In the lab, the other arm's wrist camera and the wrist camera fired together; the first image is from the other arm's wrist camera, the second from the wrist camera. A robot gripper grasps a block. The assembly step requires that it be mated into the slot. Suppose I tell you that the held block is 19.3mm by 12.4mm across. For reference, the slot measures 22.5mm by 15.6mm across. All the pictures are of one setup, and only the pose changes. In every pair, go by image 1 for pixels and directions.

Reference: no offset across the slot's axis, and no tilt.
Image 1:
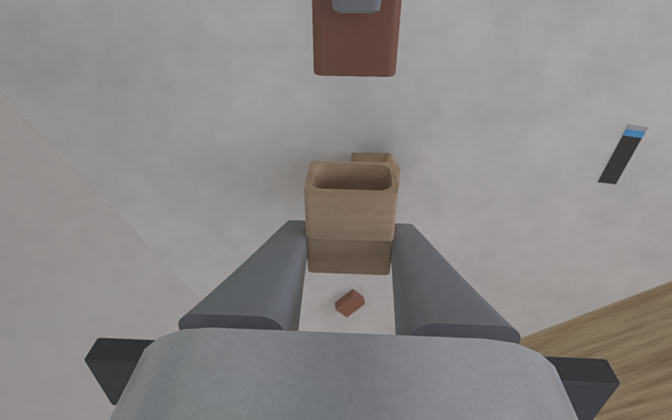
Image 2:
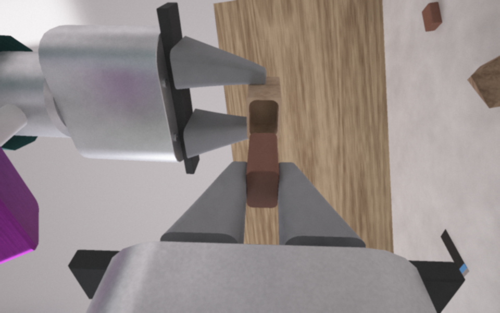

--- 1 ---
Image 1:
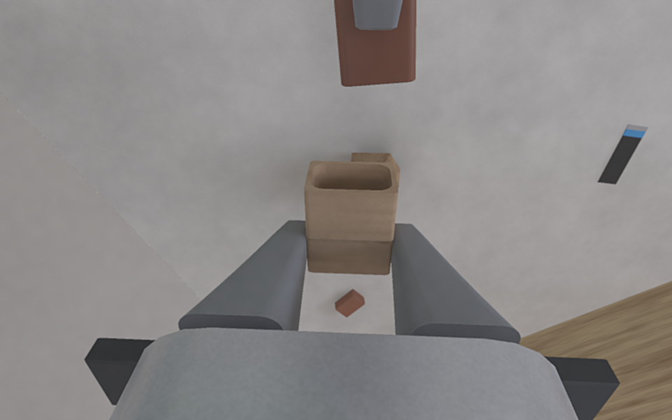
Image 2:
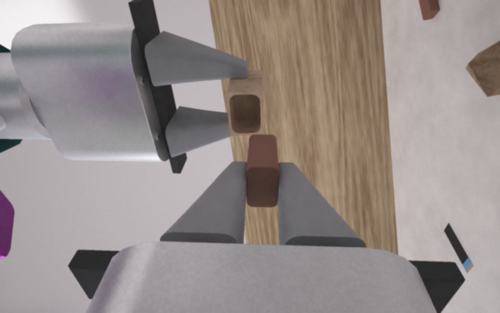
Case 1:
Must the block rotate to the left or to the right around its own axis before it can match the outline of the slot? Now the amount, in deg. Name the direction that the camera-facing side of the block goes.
right, 2°
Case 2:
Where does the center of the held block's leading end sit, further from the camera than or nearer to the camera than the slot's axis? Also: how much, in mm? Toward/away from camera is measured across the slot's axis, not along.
further, 9 mm
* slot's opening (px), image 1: (351, 175)
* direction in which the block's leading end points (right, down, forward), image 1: [0.10, 0.84, 0.53]

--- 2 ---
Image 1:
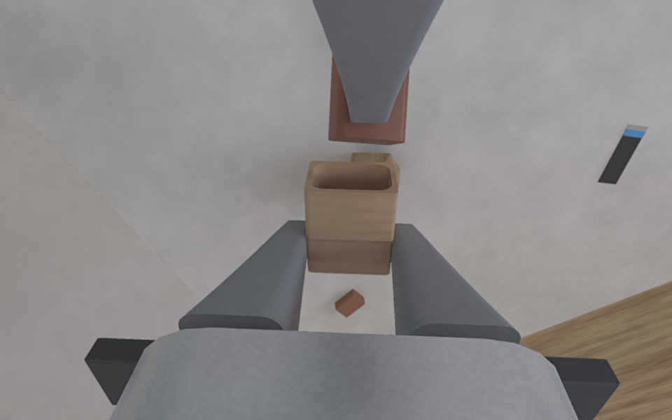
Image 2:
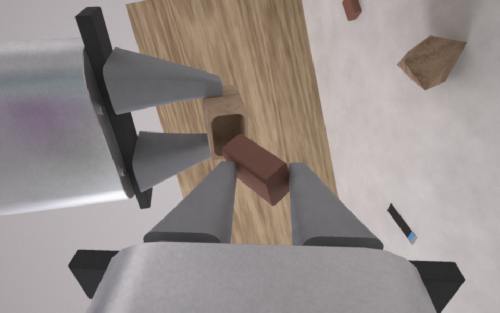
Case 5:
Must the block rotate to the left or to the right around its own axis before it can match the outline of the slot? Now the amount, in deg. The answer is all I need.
left, 17°
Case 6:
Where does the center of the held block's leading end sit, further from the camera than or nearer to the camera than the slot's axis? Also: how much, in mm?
further, 2 mm
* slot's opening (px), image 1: (351, 175)
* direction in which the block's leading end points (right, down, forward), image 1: [-0.05, 1.00, 0.08]

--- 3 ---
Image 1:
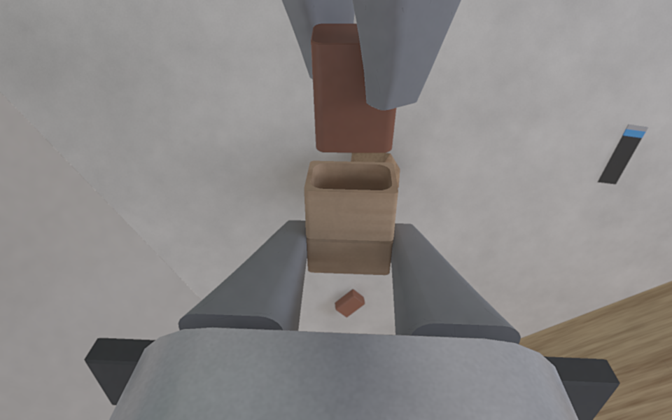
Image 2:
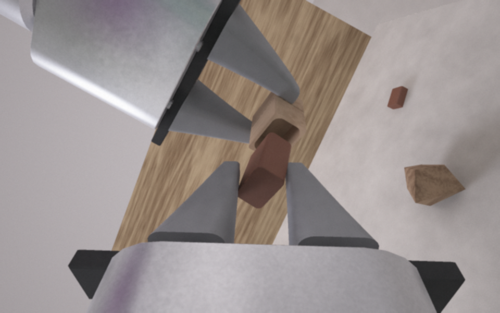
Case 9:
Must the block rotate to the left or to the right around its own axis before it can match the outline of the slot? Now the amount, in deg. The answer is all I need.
left, 2°
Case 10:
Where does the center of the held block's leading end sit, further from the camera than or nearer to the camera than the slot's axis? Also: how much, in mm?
nearer, 3 mm
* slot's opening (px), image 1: (351, 175)
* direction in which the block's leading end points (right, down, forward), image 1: [0.00, 0.73, 0.68]

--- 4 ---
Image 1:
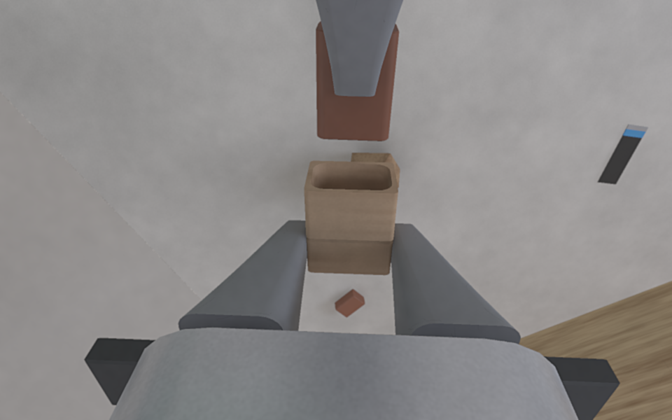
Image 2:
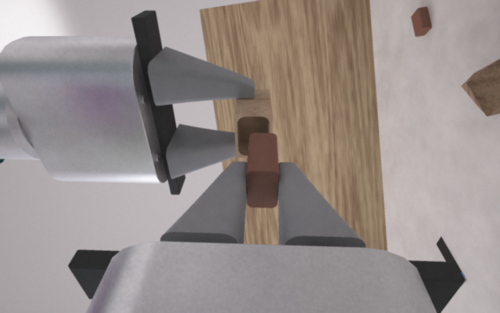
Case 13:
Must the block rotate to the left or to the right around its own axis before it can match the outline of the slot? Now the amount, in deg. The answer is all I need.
0°
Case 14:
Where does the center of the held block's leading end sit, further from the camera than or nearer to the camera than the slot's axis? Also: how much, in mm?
further, 4 mm
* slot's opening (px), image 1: (351, 175)
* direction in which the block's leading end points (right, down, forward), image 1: [-0.02, 0.82, 0.58]

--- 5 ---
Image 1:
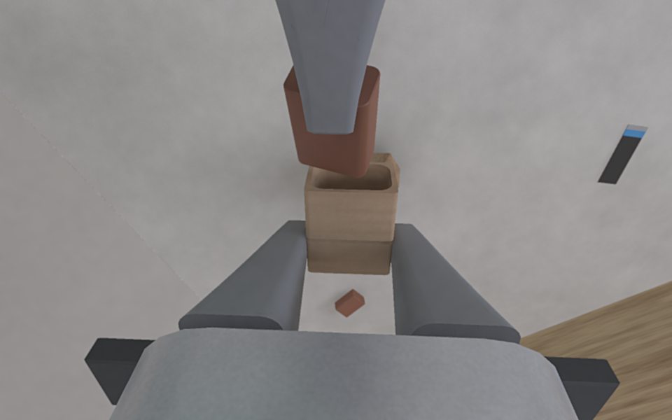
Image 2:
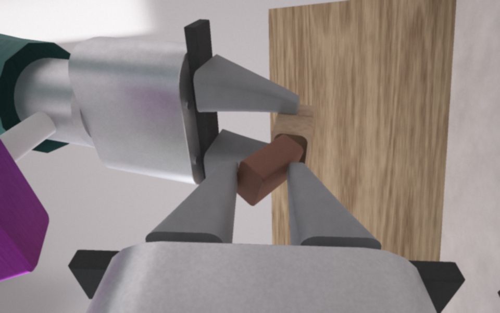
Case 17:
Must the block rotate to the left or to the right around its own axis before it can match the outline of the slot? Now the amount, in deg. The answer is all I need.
right, 16°
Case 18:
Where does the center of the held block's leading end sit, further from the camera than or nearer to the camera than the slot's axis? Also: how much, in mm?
0 mm
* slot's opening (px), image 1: (351, 175)
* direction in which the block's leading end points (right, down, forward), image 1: [0.04, 0.47, 0.88]
